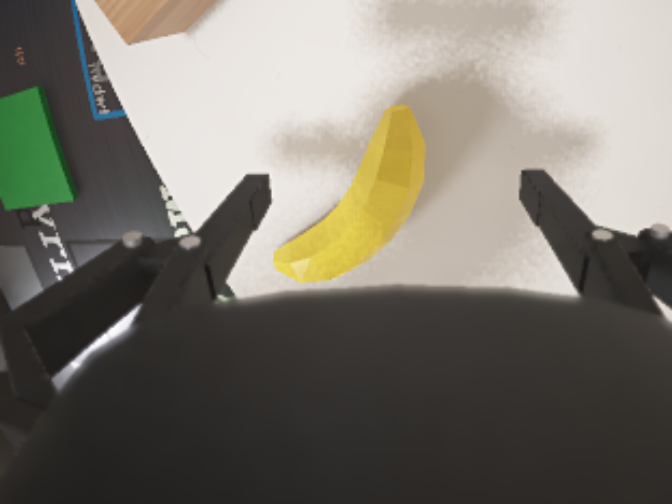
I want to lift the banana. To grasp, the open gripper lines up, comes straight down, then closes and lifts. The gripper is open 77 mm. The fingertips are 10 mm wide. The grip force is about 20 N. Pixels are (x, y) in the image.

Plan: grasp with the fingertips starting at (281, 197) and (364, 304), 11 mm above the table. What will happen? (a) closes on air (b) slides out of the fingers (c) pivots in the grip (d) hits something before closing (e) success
e
